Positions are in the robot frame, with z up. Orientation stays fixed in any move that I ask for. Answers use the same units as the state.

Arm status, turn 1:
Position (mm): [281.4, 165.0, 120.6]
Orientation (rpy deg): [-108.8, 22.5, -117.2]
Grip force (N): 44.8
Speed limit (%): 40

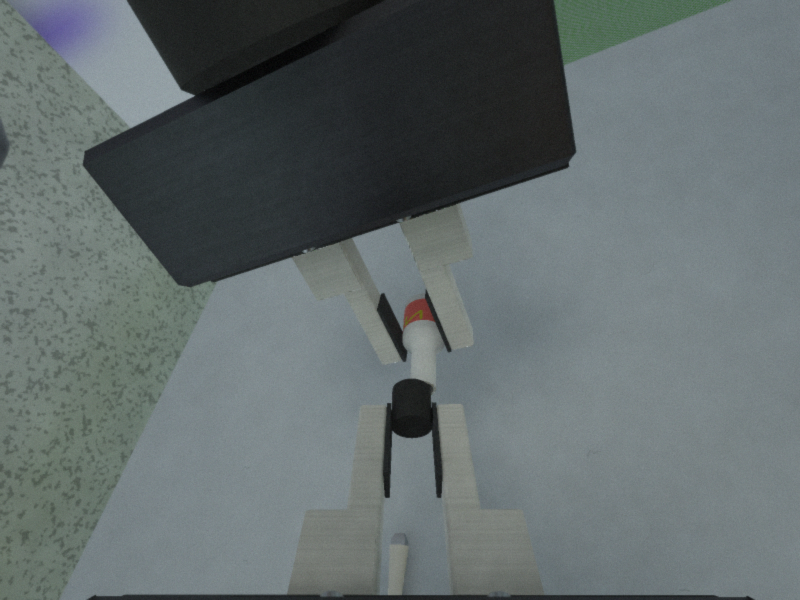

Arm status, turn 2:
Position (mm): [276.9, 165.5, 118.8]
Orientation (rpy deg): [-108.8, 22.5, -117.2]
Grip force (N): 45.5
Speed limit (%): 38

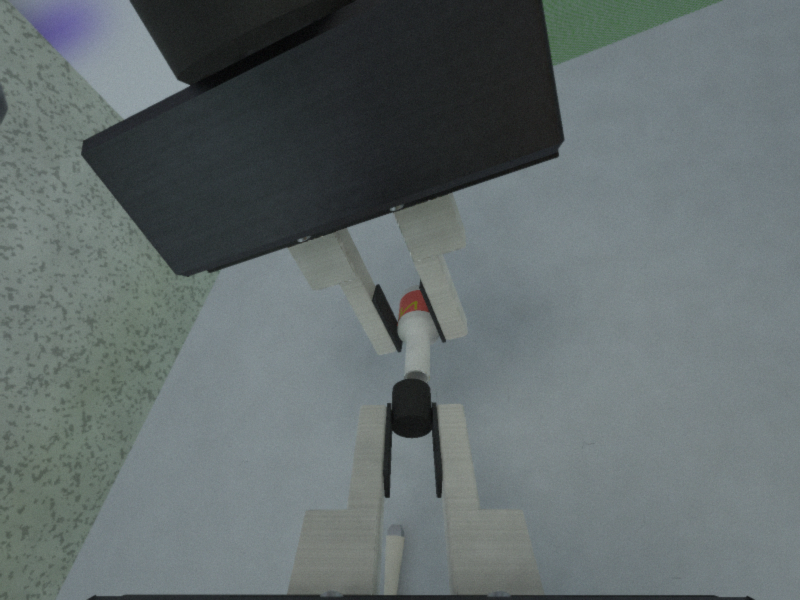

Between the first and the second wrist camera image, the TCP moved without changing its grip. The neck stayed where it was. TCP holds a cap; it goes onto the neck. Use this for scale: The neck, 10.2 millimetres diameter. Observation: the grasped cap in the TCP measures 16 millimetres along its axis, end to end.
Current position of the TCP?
[276.9, 165.5, 118.8]
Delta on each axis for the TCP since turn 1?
[-4.5, 0.5, -1.8]
